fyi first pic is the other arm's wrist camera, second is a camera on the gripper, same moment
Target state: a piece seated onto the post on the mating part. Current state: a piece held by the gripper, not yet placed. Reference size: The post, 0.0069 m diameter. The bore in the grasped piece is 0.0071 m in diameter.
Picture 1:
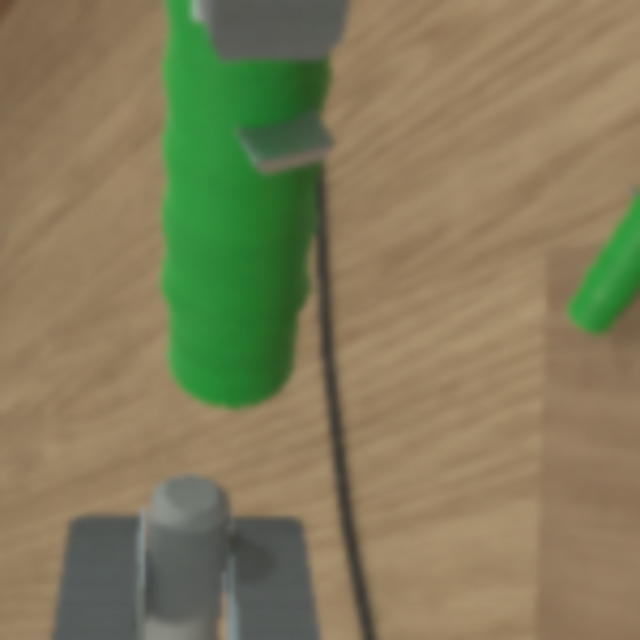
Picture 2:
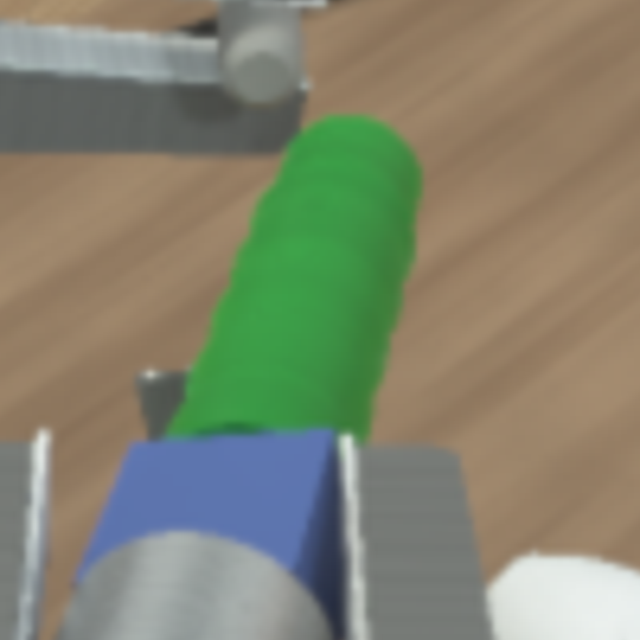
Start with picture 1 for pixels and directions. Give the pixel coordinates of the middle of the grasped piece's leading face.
(231, 359)
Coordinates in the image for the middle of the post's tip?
(191, 493)
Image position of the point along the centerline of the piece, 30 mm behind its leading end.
(245, 103)
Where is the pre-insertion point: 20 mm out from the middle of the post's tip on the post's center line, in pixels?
(205, 307)
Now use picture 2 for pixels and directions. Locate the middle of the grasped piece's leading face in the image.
(352, 177)
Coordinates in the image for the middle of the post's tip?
(262, 77)
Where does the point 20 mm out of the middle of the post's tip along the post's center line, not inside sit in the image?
(266, 209)
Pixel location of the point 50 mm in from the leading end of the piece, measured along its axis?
(230, 554)
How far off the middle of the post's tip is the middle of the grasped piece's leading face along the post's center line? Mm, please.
9 mm
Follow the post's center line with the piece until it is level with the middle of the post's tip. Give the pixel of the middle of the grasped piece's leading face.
(347, 122)
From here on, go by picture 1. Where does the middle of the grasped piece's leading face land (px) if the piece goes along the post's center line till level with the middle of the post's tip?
(224, 435)
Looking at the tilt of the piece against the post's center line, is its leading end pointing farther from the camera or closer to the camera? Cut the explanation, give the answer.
farther
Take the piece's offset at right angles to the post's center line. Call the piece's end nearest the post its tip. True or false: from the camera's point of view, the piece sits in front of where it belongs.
False
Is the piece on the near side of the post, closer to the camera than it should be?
No
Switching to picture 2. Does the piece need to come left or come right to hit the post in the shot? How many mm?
Left, 7 mm
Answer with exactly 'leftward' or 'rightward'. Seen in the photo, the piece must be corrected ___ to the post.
leftward
